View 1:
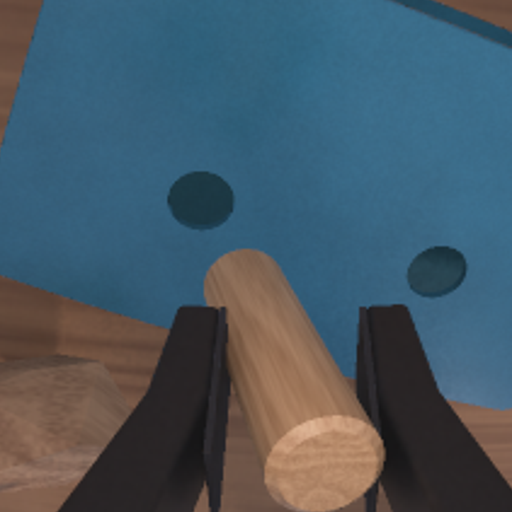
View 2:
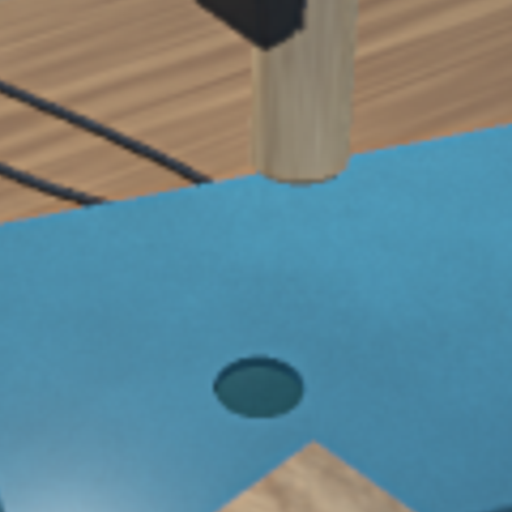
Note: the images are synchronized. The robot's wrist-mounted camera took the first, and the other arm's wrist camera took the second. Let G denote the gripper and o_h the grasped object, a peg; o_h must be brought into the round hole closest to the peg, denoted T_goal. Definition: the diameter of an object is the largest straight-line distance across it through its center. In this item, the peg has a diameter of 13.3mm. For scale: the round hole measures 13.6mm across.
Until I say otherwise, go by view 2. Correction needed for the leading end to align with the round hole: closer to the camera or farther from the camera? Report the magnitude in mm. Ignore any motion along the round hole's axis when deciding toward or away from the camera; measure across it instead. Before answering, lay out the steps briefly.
View 2: leading end at (298,169), round hole at (259,387)
View 1: leading end at (242,283), round hole at (201,201)
Let g be the gap along the axis, d the offset away from view 2's camera, and s the offset to the right in view 2
s ≈ 4.3 mm
In view 2 it looks 29.4 mm out along the axis: 0.73 g + 0.68 d - 0.01 s = 29.4
In view 1 it looks 13.3 mm out along the axis: 0.46 g - 0.7 d + 0.55 s = 13.3
Solving: g = 34.0 mm, d = 6.8 mm
Final answer: 6.8 mm closer
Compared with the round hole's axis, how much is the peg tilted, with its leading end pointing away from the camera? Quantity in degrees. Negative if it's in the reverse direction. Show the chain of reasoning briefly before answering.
Leading end at (298,169)
10 mm back along its center line: (301,96)
If it were straight, that would be at (302,104)
The difference has a component of 9.7 px farther from the camera
At about 4.25 px/mm, that's 9.7 / 4.25 = 2.3 mm
Its back end leans asin(2.3 / 10) = 13° that way, so its leading end points closer to the camera
Final answer: -13
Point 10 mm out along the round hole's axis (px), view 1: (199,225)
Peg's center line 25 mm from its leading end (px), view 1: (273,353)
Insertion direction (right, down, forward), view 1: [-0.05, -0.31, 0.95]
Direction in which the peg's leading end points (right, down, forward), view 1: [-0.19, -0.14, 0.97]
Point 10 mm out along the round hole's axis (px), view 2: (261,336)
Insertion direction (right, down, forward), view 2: [0.00, 0.67, 0.74]
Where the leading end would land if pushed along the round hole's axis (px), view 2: (288,358)
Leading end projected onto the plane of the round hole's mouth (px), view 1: (239,191)
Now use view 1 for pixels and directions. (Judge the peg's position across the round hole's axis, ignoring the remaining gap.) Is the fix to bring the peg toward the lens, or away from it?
Away from the lens, 2.3 mm.
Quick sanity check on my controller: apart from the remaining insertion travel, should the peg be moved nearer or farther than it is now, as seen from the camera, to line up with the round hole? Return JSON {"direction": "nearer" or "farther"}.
{"direction": "farther"}
